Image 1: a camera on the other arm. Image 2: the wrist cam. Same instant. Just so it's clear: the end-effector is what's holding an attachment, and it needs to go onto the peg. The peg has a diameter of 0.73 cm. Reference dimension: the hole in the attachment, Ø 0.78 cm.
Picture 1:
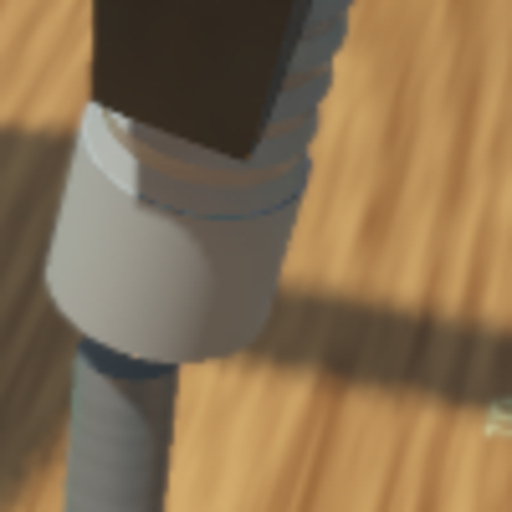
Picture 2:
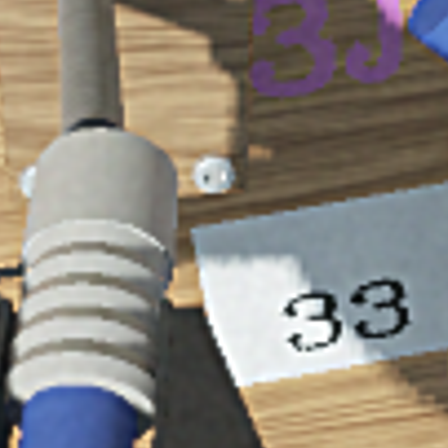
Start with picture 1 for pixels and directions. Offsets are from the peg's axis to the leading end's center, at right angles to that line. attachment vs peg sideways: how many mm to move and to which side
1.5 mm, left
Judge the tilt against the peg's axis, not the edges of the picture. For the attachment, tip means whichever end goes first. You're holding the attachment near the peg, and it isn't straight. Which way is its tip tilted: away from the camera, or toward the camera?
away
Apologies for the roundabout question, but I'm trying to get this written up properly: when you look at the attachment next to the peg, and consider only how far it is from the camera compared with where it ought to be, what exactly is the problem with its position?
It's too far from the camera
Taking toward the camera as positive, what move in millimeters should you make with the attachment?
0.9 mm
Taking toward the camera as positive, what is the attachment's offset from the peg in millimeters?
-0.9 mm
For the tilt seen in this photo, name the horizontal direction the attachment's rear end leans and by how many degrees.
Right, 8°
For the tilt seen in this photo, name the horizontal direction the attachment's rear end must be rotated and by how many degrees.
Left, 8°
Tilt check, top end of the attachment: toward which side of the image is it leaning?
Right
